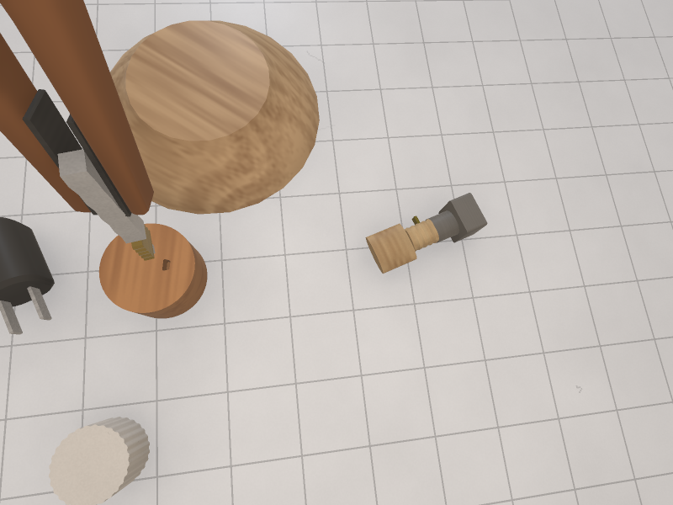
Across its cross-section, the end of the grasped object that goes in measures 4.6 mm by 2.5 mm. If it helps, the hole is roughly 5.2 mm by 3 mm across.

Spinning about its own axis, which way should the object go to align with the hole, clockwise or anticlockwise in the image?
It should go clockwise.
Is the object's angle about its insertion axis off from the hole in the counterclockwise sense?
Yes.
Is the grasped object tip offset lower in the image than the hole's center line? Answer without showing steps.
No
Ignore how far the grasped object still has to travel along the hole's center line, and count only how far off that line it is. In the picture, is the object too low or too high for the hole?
It's too high in the picture.
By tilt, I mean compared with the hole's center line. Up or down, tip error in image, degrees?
Down 7°
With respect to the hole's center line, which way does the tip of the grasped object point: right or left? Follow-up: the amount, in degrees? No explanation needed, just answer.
0°
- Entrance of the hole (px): (166, 264)
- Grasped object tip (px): (151, 250)
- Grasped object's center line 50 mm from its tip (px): (92, 184)
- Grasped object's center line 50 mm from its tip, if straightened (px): (87, 203)
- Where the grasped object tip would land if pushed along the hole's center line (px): (166, 261)
